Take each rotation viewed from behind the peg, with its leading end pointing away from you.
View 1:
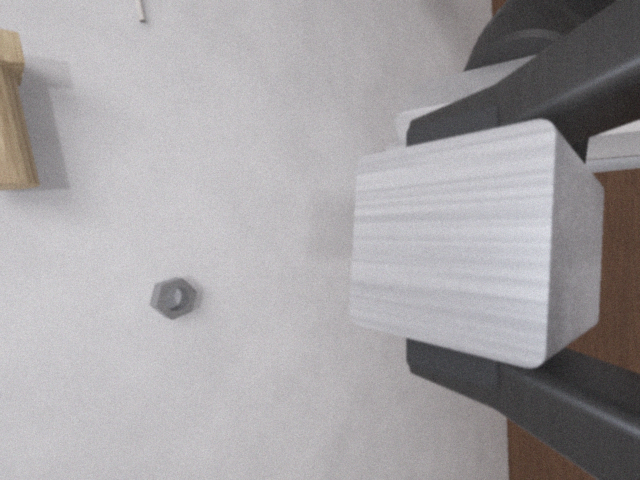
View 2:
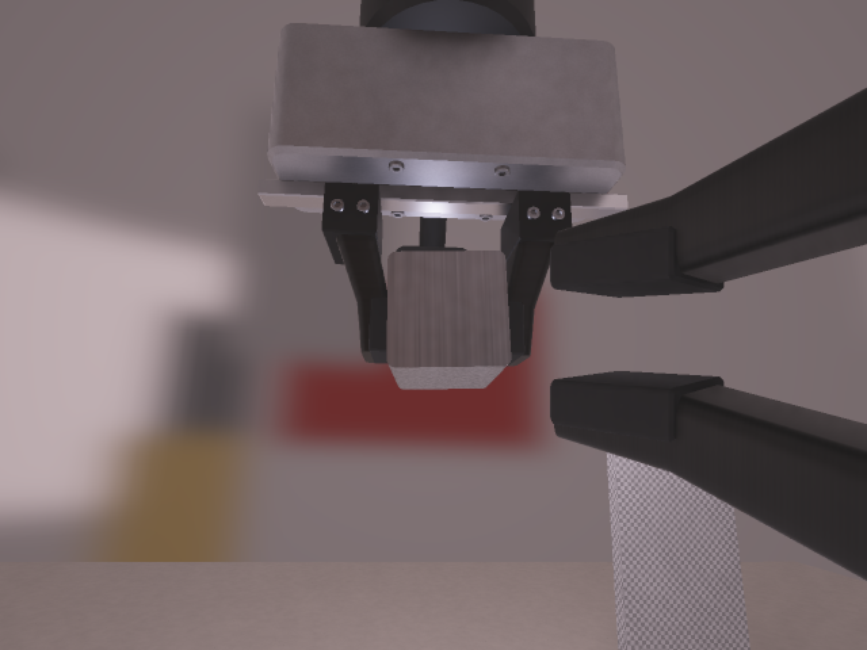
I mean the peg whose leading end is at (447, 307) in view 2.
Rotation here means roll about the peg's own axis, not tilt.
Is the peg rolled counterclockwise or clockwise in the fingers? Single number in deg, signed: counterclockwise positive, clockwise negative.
-2
